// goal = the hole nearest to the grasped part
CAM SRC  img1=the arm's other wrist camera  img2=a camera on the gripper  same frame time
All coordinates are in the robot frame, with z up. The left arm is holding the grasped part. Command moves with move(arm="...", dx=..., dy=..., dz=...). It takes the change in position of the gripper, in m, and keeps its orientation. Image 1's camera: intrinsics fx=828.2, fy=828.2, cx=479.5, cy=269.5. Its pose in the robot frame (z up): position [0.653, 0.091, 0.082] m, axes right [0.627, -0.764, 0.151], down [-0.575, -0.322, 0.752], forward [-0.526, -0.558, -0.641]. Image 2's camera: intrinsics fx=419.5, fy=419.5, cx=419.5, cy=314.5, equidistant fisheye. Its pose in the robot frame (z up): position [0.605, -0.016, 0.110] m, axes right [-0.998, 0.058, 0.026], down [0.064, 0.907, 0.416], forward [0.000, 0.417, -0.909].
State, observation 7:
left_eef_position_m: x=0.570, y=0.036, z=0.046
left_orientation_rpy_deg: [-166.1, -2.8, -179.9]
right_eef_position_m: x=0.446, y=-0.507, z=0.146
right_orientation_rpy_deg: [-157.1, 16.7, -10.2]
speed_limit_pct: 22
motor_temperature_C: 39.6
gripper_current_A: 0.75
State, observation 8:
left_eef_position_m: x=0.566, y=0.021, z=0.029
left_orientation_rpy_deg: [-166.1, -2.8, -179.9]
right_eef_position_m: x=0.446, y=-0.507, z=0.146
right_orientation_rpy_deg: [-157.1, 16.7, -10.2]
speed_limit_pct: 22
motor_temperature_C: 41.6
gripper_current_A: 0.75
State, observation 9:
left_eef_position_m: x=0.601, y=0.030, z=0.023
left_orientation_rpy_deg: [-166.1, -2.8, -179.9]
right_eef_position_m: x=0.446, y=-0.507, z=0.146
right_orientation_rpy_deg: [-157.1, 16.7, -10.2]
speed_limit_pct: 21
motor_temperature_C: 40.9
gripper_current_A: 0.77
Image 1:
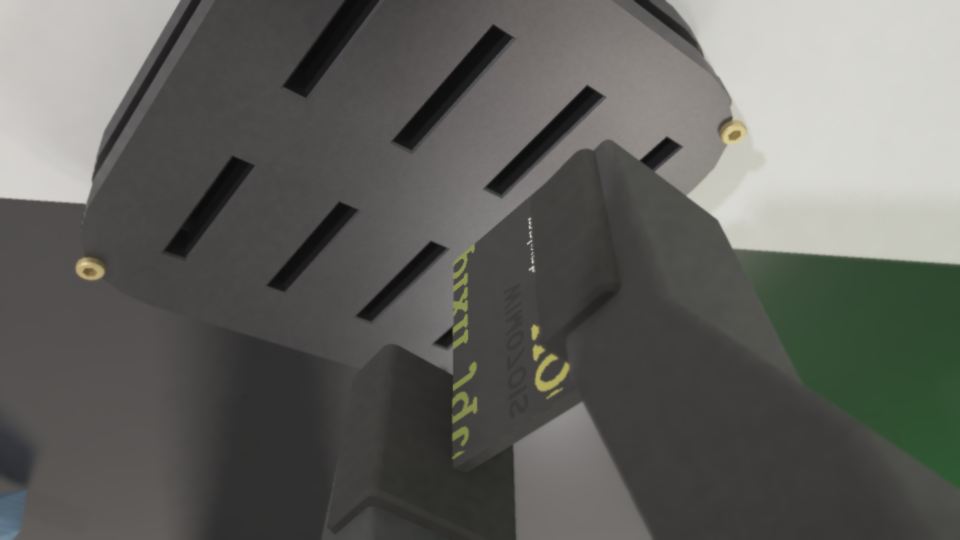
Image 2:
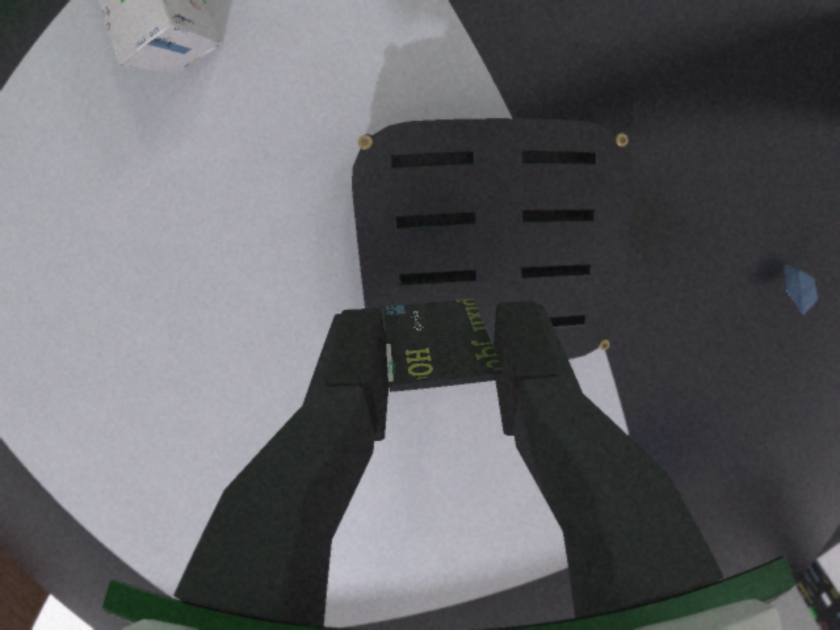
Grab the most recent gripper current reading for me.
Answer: 0.77 A
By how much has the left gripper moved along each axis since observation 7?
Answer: x=0.031, y=-0.006, z=-0.023
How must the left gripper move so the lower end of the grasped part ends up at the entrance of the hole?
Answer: move(arm="left", dx=-0.005, dy=0.003, dz=-0.029)
